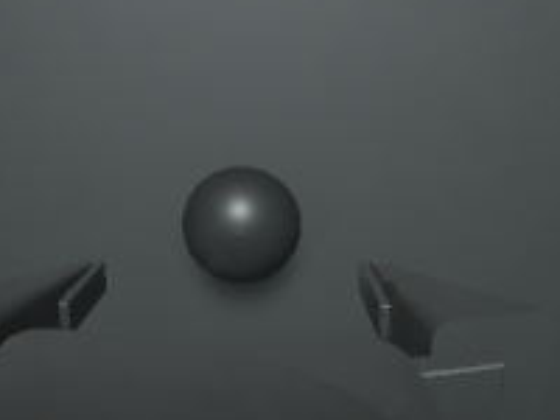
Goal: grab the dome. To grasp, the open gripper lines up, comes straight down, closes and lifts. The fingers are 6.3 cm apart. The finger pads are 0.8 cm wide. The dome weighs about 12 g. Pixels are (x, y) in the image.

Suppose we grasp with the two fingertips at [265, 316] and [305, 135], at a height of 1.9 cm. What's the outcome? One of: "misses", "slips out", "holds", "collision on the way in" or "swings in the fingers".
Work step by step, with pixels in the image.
Way in: clear.
Between the pads: nothing. They close 0.1 cm short of it.
Answer: misses
